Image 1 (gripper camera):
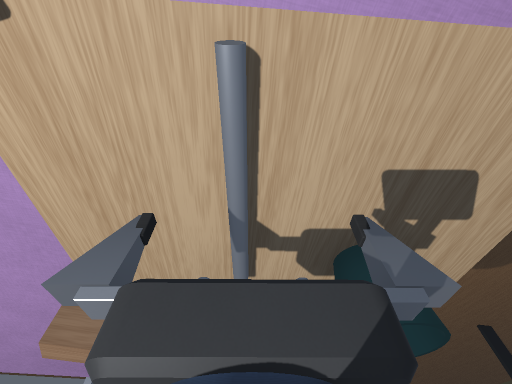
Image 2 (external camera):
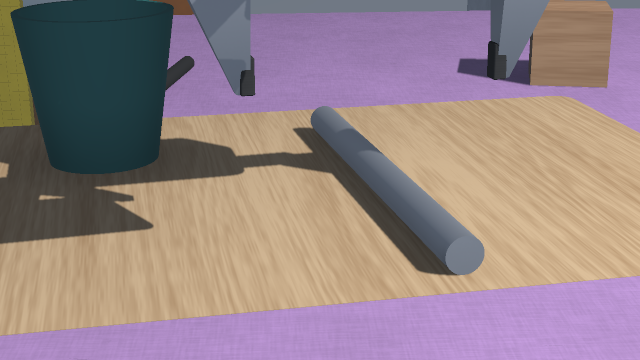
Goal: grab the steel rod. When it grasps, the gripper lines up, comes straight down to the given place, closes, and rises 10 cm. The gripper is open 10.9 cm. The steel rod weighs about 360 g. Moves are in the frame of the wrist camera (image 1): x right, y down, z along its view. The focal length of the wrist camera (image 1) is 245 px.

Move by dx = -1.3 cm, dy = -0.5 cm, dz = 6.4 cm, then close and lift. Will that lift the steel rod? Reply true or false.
true

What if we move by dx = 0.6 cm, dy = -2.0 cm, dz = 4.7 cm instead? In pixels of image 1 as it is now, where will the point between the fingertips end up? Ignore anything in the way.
(262, 185)

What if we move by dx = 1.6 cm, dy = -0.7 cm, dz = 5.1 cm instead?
(274, 202)

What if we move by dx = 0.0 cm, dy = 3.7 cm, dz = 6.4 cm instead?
(254, 255)

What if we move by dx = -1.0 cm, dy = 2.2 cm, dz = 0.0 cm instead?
(235, 257)
